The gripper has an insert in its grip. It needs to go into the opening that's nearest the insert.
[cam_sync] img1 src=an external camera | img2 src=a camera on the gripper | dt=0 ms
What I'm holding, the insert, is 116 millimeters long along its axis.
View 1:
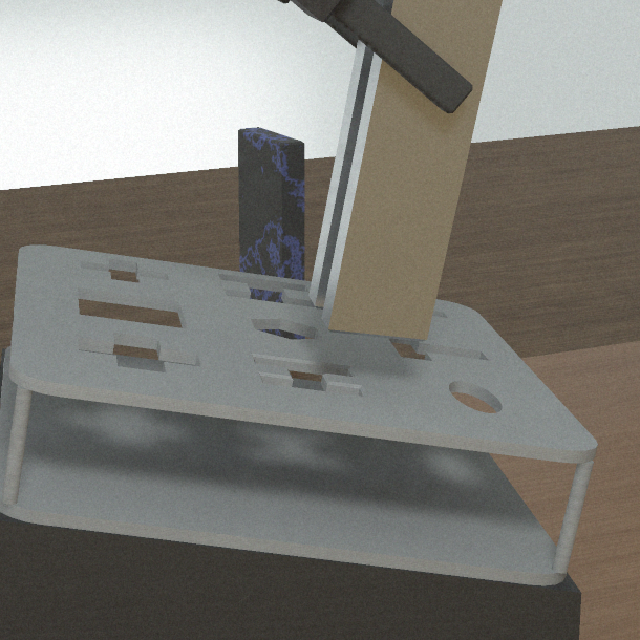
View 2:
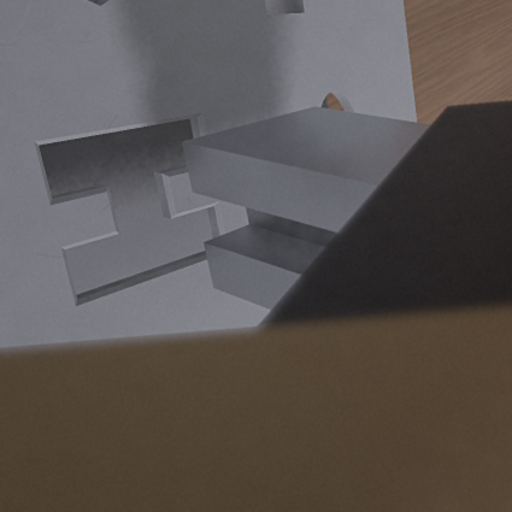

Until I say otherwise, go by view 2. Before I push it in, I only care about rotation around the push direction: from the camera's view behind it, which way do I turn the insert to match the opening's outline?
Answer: Clockwise
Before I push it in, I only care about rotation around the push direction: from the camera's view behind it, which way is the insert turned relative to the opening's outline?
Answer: Counterclockwise
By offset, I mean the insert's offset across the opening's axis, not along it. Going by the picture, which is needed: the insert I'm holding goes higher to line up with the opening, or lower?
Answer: lower
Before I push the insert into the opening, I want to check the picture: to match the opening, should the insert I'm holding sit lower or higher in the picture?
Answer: lower
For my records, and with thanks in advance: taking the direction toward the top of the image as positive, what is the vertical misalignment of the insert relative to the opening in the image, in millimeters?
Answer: +6.7 mm
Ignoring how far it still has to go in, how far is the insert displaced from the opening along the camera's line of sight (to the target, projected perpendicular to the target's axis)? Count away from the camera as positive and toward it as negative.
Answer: +14.5 mm
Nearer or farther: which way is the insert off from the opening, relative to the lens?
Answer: Farther
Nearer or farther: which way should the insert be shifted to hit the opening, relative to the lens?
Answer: Nearer
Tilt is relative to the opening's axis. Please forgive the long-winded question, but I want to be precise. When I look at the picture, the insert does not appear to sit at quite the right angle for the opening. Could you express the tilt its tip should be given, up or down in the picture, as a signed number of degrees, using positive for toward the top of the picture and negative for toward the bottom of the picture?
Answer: -4.4°
